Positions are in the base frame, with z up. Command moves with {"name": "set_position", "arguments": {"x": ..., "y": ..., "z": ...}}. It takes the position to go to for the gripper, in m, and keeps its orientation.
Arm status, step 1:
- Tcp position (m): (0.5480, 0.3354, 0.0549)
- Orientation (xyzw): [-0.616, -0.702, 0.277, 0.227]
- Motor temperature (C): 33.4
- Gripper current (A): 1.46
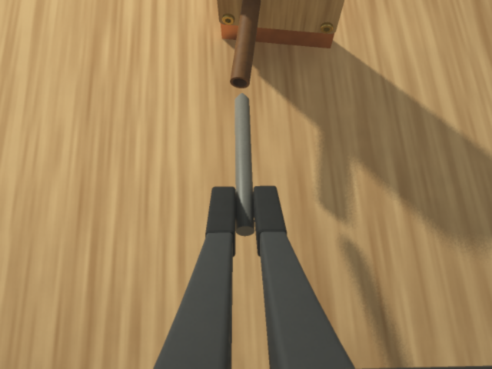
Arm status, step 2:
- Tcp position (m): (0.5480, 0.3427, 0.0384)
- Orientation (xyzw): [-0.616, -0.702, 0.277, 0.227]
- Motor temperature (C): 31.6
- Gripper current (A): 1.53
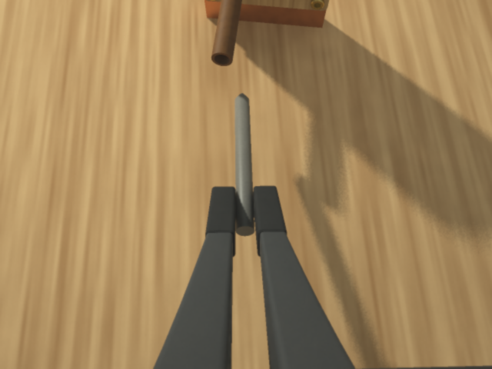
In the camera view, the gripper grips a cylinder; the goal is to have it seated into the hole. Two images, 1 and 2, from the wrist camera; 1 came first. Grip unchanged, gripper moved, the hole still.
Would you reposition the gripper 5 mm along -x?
{"name": "set_position", "arguments": {"x": 0.5430, "y": 0.3427, "z": 0.0384}}
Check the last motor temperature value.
31.6 C
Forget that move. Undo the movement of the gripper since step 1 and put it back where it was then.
{"name": "set_position", "arguments": {"x": 0.5480, "y": 0.3354, "z": 0.0549}}
